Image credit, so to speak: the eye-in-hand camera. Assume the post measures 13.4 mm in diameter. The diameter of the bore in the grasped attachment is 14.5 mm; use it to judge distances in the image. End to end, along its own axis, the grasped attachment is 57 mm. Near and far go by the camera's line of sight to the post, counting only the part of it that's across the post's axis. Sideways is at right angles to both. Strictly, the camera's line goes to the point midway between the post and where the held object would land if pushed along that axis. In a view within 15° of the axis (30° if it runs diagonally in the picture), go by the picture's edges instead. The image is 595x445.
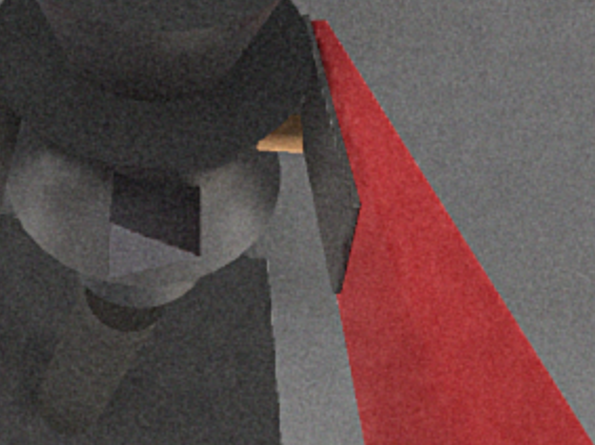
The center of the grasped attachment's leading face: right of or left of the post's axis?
left
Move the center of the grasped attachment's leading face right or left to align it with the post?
right
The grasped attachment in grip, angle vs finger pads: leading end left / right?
left
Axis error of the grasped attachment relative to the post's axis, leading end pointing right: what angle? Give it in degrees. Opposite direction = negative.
12
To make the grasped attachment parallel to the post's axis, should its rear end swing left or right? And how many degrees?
12° right
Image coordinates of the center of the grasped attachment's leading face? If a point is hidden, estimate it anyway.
(139, 241)
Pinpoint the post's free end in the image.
(125, 291)
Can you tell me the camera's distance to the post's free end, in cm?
13.2 cm
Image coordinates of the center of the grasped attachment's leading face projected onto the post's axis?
(149, 245)
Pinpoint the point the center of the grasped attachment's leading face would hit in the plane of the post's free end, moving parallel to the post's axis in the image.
(116, 287)
